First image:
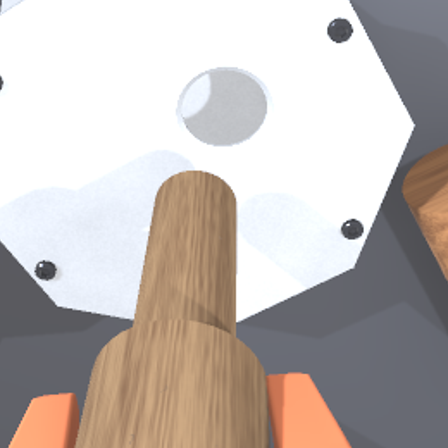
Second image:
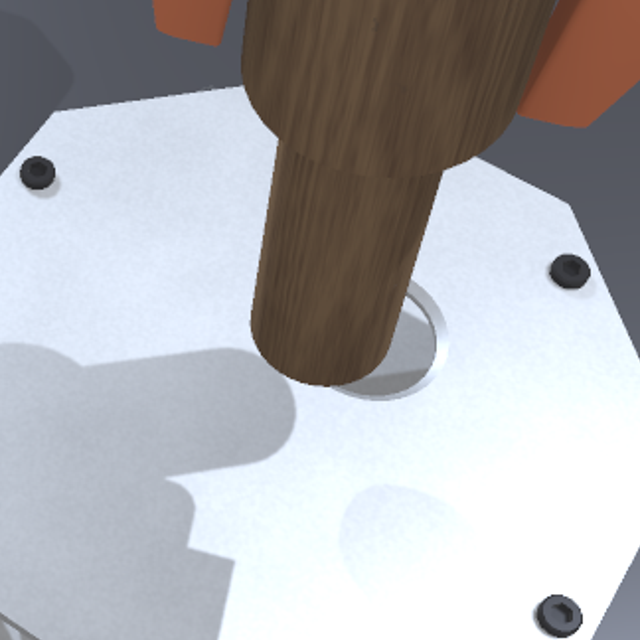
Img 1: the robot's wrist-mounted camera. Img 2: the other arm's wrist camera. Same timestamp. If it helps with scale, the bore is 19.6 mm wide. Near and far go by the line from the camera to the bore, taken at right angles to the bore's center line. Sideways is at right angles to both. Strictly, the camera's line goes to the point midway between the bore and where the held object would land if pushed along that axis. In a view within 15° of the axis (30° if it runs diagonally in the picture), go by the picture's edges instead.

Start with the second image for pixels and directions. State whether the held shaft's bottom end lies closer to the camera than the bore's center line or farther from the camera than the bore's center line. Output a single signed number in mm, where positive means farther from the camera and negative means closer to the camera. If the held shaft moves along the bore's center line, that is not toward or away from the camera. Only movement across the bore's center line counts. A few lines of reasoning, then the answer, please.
The second image: leading end at (318, 333), bore at (367, 330)
The first image: leading end at (196, 200), bore at (224, 111)
Let g be the gap along the axis, d the offset away from the second image's camera, and s the offset to the right in the second image
s ≈ -5.6 mm
In the second image it looks -3.0 mm out along the axis: 0.54 g + 0.84 d + 0.02 s = -3.0
In the first image it looks 18.1 mm out along the axis: 0.44 g - 0.87 d + 0.22 s = 18.1
Solving: g = 16.4 mm, d = -14.0 mm
So: -14.0
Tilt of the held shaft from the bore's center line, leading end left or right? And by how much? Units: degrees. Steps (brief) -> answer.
Leading end at (318, 333)
50 mm back along its center line: (374, 89)
If it were straight, that would be at (416, 96)
The difference has a component of 41.0 px left
At about 10.02 px/mm, that's 41.0 / 10.02 = 4.1 mm
Its rear end leans asin(4.1 / 50) = 5° that way, so its leading end points right
So: right, 5°
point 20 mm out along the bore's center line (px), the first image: (231, 154)
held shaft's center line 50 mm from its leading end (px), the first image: (180, 370)
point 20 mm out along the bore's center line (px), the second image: (402, 254)
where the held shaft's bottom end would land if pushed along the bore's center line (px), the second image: (294, 392)
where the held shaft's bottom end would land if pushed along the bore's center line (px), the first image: (193, 162)
